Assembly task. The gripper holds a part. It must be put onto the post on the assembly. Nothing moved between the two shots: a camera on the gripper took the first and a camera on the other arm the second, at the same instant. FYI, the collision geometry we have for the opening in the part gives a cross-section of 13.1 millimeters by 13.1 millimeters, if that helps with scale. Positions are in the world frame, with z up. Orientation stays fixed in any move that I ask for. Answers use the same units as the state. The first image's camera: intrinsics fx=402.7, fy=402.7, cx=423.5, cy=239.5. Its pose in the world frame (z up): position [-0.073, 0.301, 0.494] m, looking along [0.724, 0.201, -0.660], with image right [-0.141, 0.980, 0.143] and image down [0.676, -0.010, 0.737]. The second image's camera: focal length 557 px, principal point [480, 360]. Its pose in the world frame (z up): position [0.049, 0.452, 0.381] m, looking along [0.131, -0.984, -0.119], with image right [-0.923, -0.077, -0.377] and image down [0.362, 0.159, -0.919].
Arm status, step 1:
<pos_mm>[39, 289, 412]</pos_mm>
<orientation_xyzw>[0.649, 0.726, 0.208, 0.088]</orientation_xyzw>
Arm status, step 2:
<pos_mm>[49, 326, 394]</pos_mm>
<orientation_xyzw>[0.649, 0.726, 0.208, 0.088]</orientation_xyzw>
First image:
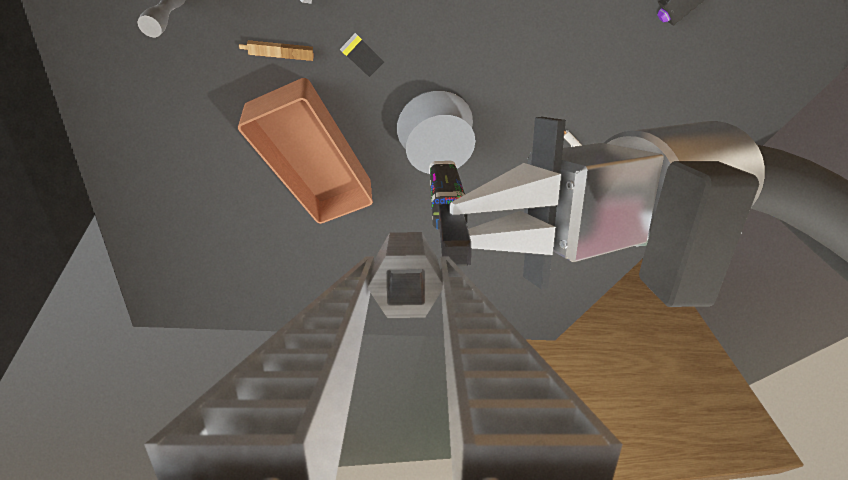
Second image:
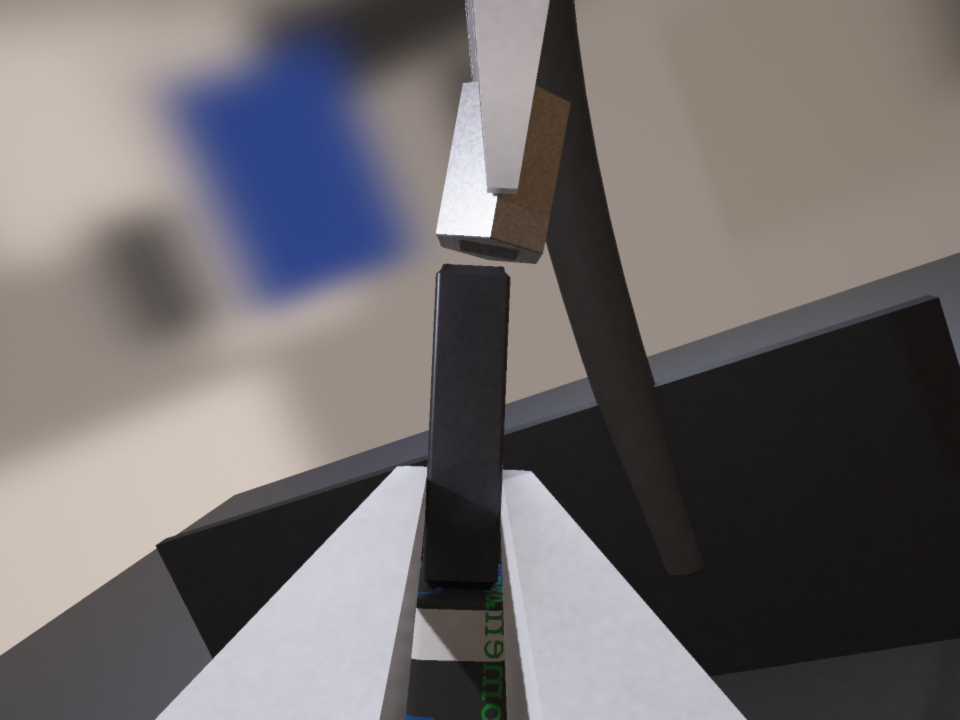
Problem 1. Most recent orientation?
[0.649, 0.726, 0.208, 0.088]
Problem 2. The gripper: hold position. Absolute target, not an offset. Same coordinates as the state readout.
[49, 326, 394]
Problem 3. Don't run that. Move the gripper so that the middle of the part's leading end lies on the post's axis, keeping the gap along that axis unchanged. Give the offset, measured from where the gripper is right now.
[-1, 22, 4]
